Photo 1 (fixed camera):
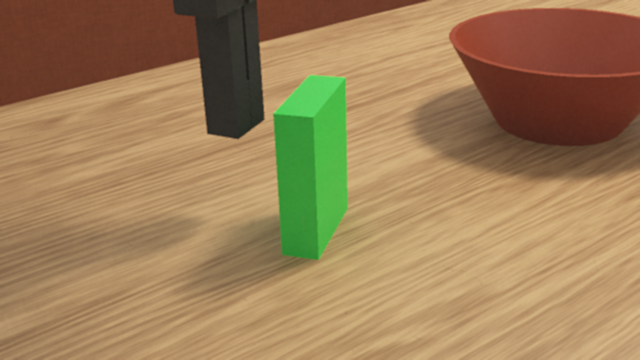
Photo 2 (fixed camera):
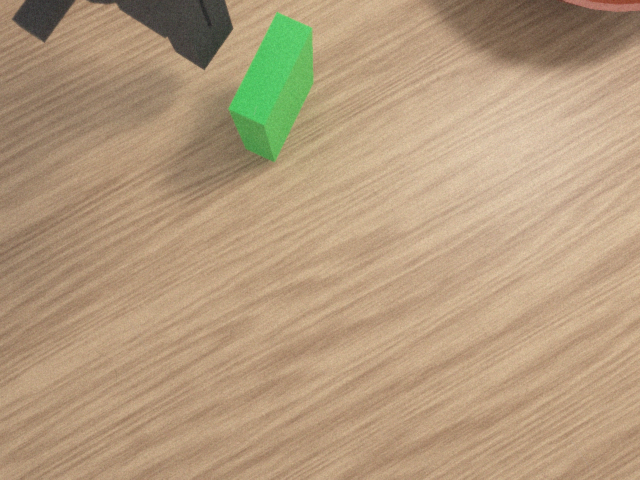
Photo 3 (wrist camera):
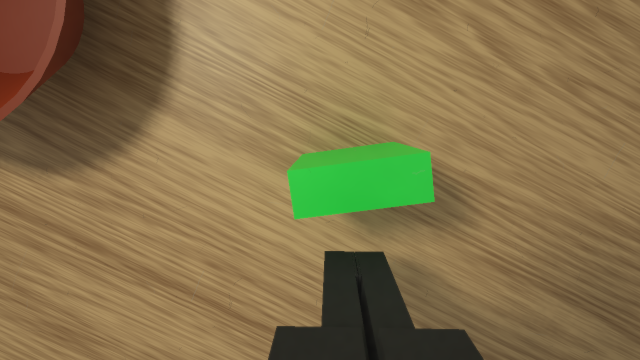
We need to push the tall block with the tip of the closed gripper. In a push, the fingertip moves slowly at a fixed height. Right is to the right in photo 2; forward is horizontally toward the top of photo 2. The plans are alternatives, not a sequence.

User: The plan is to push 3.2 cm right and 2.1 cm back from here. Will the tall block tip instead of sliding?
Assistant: Yes

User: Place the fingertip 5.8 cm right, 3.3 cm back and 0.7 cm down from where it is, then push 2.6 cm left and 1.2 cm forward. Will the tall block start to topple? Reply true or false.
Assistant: true

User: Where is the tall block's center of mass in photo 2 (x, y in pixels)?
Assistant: (275, 94)

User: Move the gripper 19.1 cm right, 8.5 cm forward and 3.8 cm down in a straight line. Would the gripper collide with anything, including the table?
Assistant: Yes.
